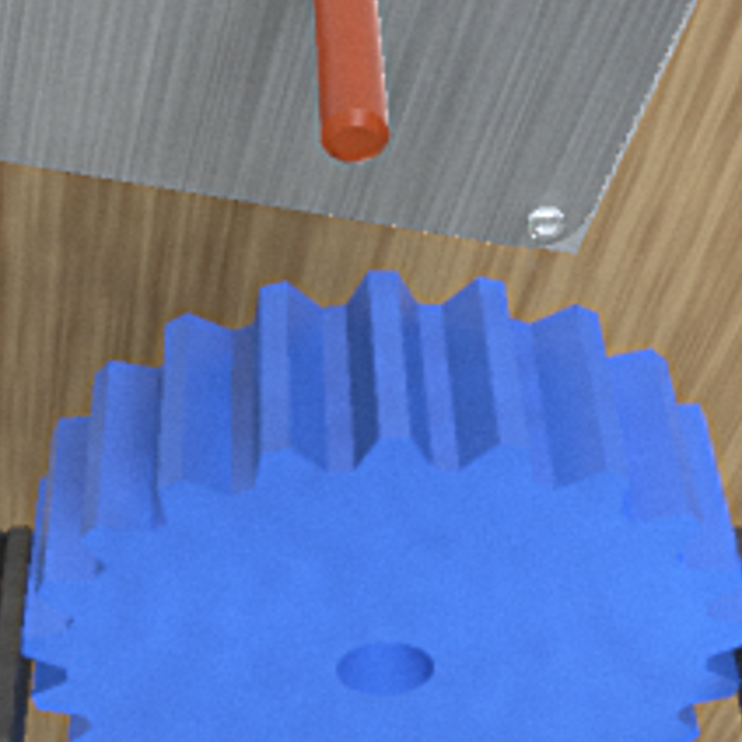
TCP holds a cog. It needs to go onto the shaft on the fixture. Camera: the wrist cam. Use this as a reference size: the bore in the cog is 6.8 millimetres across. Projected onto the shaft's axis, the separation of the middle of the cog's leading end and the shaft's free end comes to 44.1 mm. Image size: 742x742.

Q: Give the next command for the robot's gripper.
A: Move the cog 0.7 mm away from the viewer. Then guide it straight on.
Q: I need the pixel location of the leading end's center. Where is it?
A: (375, 508)
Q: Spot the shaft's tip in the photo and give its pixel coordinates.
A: (355, 143)
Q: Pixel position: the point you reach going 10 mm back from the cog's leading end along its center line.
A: (382, 622)
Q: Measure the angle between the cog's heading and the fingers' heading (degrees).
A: 4°
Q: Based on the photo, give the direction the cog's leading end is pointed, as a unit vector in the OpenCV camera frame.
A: [0.00, -0.72, 0.70]
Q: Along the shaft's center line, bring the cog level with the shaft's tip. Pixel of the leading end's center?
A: (350, 138)
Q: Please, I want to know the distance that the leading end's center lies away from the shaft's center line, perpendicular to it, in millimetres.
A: 0.9 mm
